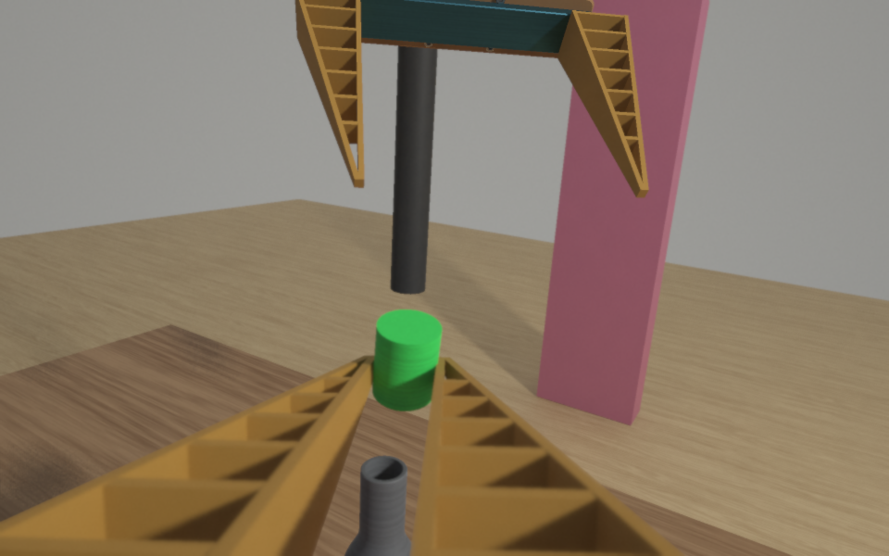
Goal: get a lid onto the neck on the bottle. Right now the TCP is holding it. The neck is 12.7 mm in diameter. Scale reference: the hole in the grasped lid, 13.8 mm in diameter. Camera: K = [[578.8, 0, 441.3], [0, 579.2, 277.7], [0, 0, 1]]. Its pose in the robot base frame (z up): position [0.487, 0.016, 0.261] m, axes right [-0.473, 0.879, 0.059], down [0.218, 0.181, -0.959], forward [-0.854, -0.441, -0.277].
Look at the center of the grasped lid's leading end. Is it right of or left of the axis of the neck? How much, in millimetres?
4 mm right
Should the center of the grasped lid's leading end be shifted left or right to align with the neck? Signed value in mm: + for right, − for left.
-4
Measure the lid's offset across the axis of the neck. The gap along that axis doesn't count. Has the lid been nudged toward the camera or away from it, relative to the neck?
Away from it
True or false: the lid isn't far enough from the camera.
False
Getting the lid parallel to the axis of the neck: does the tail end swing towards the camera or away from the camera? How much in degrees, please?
11 degrees away
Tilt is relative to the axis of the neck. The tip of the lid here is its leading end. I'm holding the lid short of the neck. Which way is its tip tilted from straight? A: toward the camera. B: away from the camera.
B
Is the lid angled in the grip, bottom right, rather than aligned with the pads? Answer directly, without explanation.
No
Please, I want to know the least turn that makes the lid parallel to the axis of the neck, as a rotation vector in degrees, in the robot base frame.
[8, -8, 0]
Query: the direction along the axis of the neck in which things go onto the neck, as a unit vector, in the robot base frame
[0.00, 0.00, -1.00]
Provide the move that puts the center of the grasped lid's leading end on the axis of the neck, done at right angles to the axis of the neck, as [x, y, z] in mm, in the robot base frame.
[10.4, 1.3, 0.0]
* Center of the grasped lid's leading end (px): (403,391)
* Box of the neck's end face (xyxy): [360, 455, 407, 482]
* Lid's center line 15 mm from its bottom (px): (407,346)
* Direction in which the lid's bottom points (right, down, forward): [-0.11, 0.88, 0.45]
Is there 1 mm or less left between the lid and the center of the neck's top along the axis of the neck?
No
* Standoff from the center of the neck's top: 18 mm
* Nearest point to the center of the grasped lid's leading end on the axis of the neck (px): (386,408)
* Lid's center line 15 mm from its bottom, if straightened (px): (405,341)
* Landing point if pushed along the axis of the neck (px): (400,448)
